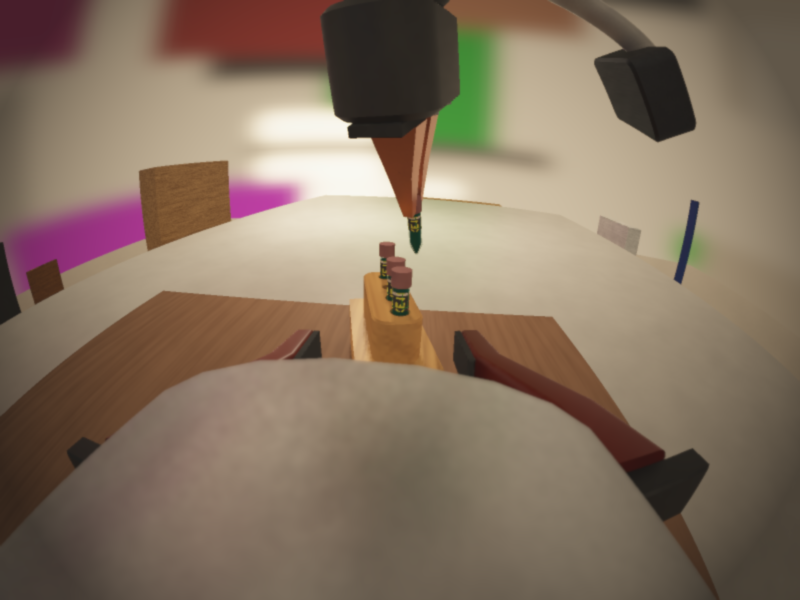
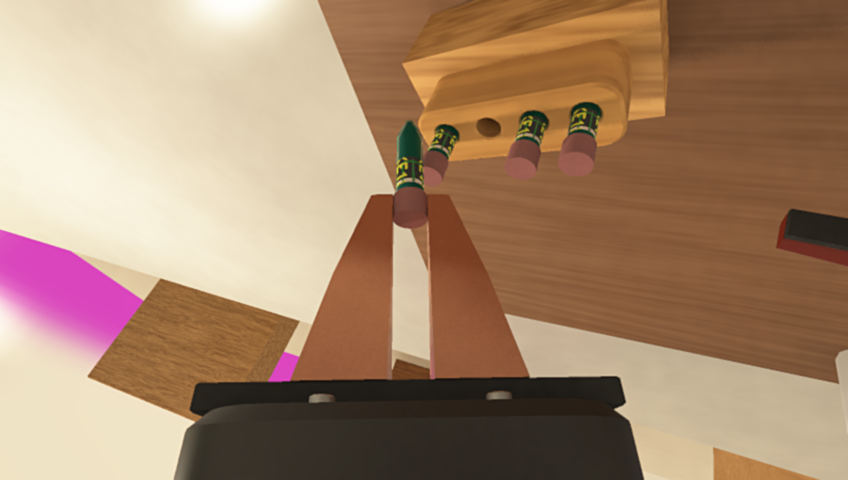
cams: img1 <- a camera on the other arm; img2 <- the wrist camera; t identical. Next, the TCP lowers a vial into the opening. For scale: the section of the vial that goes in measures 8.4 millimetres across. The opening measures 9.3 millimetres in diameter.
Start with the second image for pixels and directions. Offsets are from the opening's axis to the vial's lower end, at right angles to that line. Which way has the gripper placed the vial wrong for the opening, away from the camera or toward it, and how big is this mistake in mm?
Toward the camera, 2.7 mm.

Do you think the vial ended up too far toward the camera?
Yes

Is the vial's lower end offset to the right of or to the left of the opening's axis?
Left
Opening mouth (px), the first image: (390, 286)
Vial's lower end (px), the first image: (416, 253)
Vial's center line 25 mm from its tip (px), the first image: (414, 220)
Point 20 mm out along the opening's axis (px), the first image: (391, 254)
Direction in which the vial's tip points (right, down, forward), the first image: [0.08, 0.74, 0.66]
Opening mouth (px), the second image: (488, 128)
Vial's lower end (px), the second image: (409, 121)
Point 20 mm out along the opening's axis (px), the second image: (473, 168)
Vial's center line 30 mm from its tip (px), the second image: (410, 192)
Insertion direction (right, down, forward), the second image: [0.33, -0.80, 0.50]
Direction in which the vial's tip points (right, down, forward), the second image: [-0.02, -0.86, 0.51]
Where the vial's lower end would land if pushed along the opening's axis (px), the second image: (424, 93)
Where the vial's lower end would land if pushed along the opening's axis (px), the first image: (415, 275)

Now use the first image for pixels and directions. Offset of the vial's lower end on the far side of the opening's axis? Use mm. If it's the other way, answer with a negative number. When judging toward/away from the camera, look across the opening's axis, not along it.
21.4

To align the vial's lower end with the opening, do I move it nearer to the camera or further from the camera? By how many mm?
Nearer, 21.4 mm

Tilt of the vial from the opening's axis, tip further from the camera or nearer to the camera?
Further

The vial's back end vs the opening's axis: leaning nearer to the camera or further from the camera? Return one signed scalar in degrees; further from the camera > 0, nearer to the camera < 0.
-19
